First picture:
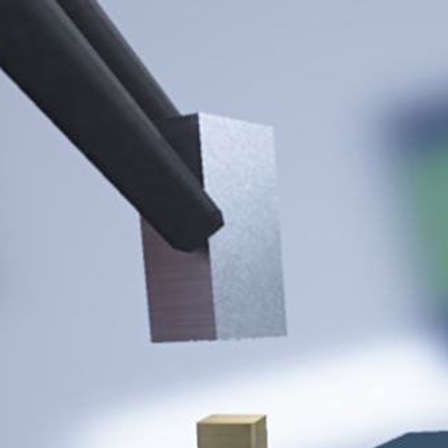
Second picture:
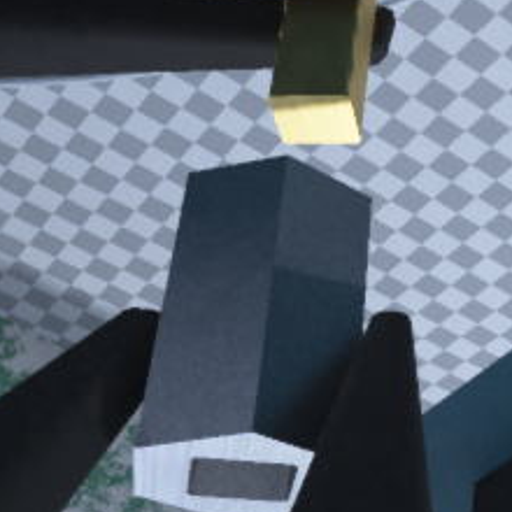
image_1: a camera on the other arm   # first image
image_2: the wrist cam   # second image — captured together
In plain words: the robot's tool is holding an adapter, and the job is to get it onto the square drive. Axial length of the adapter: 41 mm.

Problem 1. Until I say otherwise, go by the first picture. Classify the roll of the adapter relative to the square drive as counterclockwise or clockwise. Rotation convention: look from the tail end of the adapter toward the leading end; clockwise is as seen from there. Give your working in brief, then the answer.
Across its leading end, its midline runs from (167, 342) to (283, 337)
Matched to the square drive, that would run from (156, 343) to (290, 336)
So it's rolled about 17° clockwise
So: clockwise
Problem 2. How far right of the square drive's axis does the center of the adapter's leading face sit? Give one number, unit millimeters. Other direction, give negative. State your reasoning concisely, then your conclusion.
Leading end at (223, 340), square drive at (232, 417)
Gap along the axis ≈ 17.2 mm
Pushed straight on, it lands at (227, 420)
Its miss has a component of 5.5 px left
Scale that way ≈ 4.79 px/mm
Offset = 5.5 / 4.79 = 1.1 mm
So: -1.1
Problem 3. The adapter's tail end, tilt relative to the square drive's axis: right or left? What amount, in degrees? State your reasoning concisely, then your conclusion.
Leading end at (223, 340)
30 mm back along its center line: (212, 194)
If it were straight, that would be at (217, 193)
The difference has a component of 5.3 px left
At about 5.11 px/mm, that's 5.3 / 5.11 = 1.0 mm
Its tail end leans asin(1.0 / 30) = 2° that way, so its leading end points right
So: 2° left
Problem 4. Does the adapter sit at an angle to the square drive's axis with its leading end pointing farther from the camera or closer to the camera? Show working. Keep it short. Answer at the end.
Leading end at (223, 340)
30 mm back along its center line: (212, 194)
If it were straight, that would be at (217, 193)
The difference has a component of 1.2 px farther from the camera
At about 0.81 px/mm, that's 1.2 / 0.81 = 1.5 mm
Its tail end leans asin(1.5 / 30) = 3° that way, so its leading end points closer to the camera
So: closer
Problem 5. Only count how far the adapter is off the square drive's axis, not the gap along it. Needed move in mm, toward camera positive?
-3.6 mm
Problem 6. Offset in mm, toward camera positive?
3.6 mm
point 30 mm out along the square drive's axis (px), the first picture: (226, 279)
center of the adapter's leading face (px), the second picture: (276, 212)
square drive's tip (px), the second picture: (315, 120)
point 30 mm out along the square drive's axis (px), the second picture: (290, 288)
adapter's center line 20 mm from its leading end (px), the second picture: (261, 331)
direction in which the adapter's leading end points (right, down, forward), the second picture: [-0.03, -0.79, 0.61]
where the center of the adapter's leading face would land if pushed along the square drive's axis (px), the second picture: (291, 120)
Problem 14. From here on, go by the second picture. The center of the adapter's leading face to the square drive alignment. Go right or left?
right
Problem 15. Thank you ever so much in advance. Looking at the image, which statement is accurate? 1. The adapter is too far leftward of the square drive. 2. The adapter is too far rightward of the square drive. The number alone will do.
1
